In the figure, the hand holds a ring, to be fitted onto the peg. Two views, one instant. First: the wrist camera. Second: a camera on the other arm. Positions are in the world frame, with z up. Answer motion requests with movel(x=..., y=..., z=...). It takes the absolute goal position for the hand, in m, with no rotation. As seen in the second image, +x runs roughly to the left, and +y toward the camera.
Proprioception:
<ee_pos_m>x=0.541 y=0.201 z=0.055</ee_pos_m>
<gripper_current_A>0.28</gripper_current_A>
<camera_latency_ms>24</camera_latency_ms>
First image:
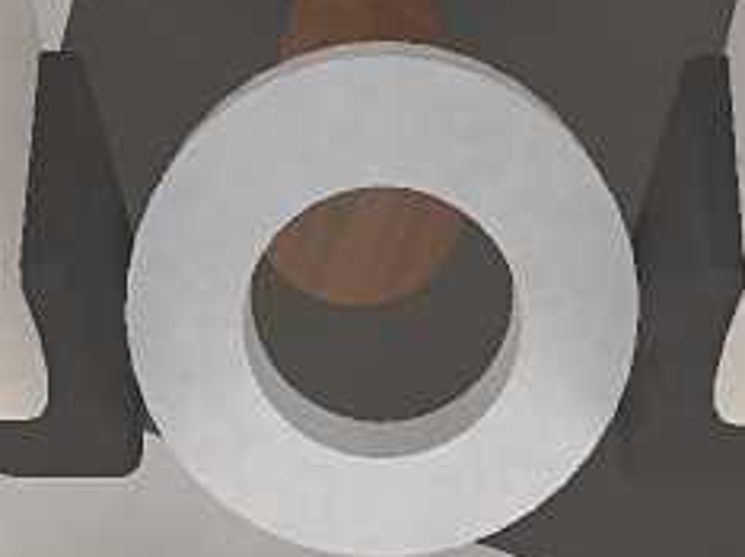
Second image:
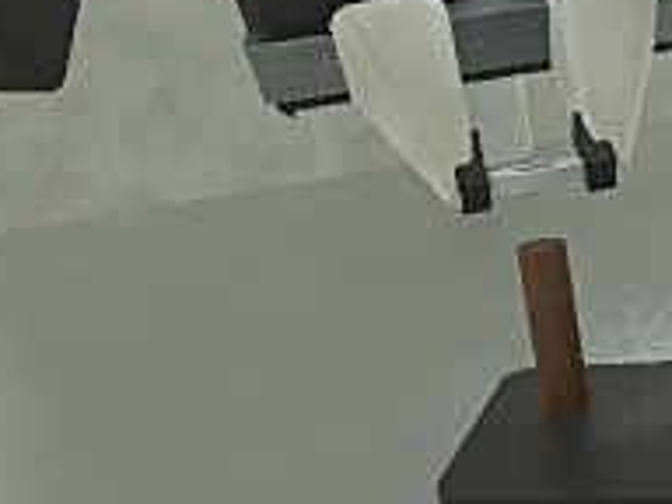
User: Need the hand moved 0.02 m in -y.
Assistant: movel(x=0.541, y=0.181, z=0.055)
